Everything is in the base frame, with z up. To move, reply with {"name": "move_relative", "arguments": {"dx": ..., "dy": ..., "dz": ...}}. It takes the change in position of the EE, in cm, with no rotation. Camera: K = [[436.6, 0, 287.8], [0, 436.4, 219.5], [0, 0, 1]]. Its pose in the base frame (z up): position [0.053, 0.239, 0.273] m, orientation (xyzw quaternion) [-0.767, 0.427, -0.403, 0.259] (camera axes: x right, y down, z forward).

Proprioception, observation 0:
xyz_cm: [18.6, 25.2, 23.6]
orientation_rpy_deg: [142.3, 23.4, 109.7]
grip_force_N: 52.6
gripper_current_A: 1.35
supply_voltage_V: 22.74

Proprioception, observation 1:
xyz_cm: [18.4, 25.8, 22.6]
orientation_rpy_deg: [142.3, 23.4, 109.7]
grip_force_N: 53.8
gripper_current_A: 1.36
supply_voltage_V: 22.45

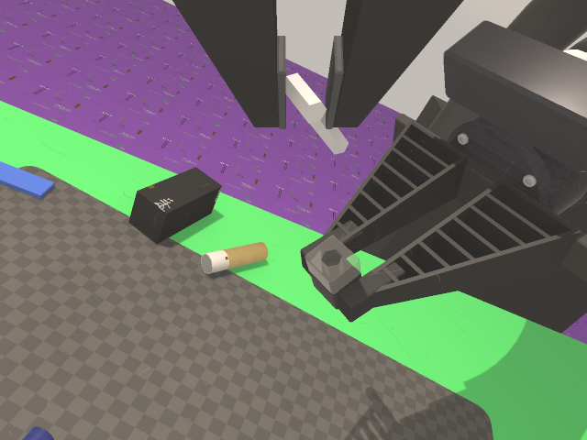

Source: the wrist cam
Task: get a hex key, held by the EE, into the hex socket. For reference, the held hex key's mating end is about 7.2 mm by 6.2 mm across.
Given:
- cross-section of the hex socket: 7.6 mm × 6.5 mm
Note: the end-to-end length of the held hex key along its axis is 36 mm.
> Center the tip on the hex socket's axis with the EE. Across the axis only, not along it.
{"name": "move_relative", "arguments": {"dx": -2.5, "dy": -0.6, "dz": -1.2}}
